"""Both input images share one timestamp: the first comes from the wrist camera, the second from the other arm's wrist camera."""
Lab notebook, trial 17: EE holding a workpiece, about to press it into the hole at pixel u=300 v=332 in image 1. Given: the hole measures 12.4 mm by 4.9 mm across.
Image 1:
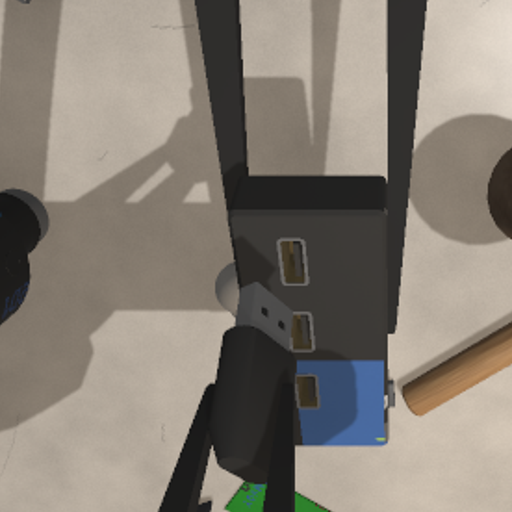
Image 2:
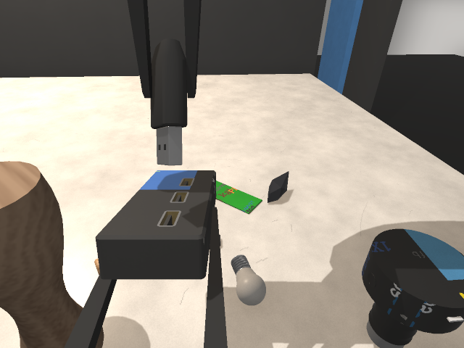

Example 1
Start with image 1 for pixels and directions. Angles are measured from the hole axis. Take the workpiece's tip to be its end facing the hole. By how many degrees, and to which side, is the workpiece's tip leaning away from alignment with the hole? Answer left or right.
3 degrees, left
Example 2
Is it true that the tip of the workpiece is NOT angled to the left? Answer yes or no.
no
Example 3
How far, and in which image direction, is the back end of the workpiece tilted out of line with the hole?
3° to the right
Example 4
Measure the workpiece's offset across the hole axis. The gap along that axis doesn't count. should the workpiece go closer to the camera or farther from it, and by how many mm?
farther from the camera, 28.6 mm
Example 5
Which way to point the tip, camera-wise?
Away from the camera.
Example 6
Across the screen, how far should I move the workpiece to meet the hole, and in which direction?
8.6 mm to the right
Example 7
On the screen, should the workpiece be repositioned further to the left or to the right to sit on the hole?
It should be repositioned further to the right.
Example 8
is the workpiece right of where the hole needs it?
no
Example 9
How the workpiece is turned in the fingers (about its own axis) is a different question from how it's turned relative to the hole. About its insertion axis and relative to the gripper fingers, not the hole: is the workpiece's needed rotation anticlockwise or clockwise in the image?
clockwise
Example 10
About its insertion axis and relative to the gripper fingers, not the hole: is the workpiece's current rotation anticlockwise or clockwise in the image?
anticlockwise
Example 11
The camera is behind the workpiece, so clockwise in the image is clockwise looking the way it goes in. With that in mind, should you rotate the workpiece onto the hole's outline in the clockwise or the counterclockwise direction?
Rotate it in the clockwise direction.
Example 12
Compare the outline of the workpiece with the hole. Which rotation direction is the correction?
Clockwise
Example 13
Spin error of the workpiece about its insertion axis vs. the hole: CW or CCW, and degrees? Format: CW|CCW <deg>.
CCW 32
